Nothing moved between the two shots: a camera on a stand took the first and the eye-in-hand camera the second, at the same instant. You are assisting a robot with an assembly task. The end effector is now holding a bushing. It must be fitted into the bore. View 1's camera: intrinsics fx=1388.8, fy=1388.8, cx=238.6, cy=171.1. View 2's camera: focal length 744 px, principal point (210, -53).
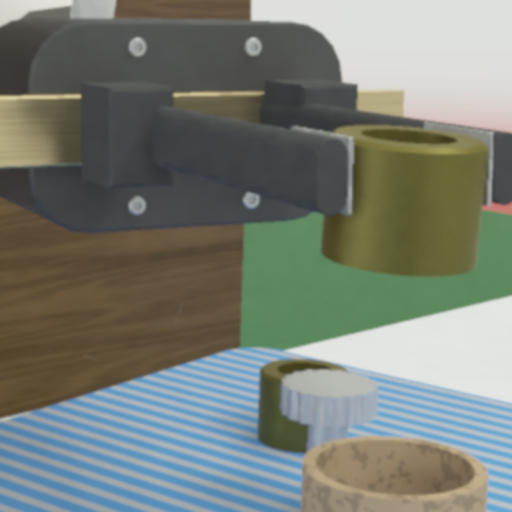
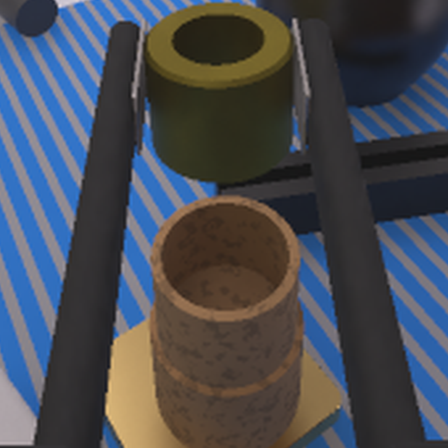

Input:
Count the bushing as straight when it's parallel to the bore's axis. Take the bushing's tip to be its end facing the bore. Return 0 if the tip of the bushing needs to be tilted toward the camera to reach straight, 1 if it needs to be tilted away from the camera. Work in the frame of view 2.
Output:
1
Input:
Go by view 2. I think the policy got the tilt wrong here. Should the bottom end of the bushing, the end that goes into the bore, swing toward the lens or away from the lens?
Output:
away
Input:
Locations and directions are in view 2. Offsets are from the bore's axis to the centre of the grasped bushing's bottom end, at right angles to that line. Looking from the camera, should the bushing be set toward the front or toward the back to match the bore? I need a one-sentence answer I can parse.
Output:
It should be set toward the back.
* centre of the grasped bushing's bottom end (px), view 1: (398, 257)
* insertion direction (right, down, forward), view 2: [0.02, 0.88, 0.48]
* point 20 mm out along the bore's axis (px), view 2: (224, 196)
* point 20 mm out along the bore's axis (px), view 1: (399, 372)
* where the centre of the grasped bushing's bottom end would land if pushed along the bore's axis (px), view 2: (224, 262)
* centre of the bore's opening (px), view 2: (225, 252)
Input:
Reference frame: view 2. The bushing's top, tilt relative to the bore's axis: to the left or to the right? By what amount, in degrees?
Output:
1 degree left
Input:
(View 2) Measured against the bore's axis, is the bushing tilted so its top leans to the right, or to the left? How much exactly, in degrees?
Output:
1 degree left
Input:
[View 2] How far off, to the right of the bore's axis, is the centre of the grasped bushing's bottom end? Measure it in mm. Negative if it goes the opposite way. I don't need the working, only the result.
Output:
-0.1
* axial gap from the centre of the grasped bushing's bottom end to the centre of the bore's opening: 43.3 mm
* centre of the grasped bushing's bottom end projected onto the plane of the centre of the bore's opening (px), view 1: (388, 461)
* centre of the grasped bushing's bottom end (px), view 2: (222, 132)
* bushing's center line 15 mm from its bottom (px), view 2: (220, 77)
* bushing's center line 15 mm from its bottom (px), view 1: (404, 185)
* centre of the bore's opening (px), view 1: (394, 466)
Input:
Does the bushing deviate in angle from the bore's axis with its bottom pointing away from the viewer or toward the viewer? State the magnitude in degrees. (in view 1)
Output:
1 degree away
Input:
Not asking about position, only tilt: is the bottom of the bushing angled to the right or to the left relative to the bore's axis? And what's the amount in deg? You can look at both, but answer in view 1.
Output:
2 degrees left
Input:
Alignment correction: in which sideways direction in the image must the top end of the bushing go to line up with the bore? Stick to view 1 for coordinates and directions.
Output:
Left
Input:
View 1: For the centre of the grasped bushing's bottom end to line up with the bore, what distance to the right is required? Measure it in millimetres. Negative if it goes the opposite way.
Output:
+1.4
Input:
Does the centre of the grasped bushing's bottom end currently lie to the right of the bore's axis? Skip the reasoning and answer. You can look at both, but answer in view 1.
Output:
no
